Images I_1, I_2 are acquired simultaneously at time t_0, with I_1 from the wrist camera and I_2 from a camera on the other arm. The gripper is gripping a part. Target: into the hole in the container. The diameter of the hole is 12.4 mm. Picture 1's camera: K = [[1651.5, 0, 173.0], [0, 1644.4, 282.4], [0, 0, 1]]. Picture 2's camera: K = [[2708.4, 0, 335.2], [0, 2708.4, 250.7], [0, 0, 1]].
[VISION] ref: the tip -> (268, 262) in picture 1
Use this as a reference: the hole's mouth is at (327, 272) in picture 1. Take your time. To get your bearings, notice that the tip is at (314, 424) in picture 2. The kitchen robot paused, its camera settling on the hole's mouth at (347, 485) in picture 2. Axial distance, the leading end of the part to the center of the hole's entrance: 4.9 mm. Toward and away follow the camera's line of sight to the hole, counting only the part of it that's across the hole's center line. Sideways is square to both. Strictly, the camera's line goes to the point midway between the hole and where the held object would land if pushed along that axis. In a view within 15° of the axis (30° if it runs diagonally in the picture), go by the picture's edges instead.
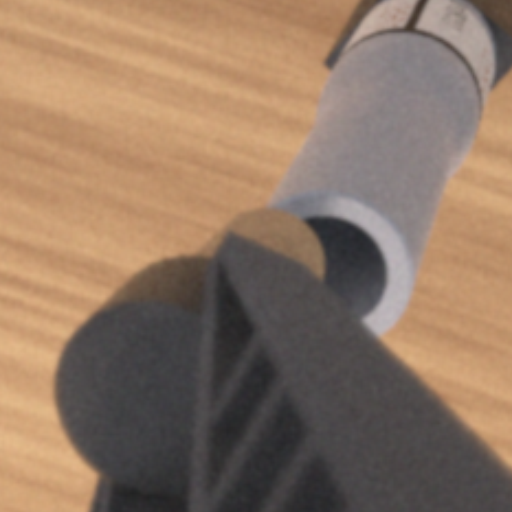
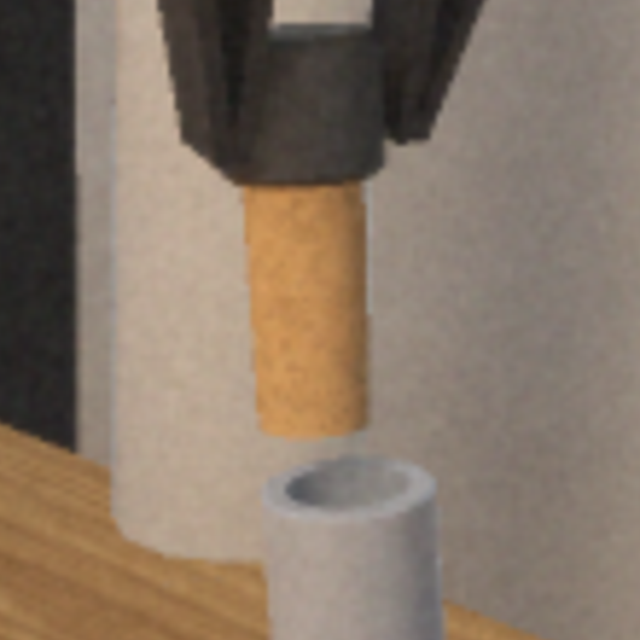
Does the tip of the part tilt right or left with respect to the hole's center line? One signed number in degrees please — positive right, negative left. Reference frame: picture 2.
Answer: -1
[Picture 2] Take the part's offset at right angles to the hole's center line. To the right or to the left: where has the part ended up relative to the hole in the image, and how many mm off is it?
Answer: To the left, 3 mm
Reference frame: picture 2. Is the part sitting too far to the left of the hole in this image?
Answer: Yes
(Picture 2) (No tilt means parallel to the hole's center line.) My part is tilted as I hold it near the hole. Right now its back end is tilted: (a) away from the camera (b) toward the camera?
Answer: a
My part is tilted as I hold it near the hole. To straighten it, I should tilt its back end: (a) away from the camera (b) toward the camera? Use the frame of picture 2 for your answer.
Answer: b
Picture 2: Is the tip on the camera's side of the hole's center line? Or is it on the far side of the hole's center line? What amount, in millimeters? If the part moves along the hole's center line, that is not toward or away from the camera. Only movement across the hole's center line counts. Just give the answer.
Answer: 5 mm to the far side
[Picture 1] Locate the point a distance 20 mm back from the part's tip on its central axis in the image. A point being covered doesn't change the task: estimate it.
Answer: (215, 326)
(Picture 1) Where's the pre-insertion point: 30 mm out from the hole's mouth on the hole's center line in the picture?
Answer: (267, 404)
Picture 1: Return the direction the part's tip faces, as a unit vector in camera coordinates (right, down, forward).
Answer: [0.28, -0.29, 0.91]
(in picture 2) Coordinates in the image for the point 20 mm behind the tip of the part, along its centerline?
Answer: (305, 227)
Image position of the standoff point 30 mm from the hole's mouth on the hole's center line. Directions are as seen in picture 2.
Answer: (328, 190)
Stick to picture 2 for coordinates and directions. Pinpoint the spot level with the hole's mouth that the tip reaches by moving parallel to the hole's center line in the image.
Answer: (317, 470)
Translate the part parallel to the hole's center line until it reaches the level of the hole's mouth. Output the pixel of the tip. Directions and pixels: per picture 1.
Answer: (278, 244)
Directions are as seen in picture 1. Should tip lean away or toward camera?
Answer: toward
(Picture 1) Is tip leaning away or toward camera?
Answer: away
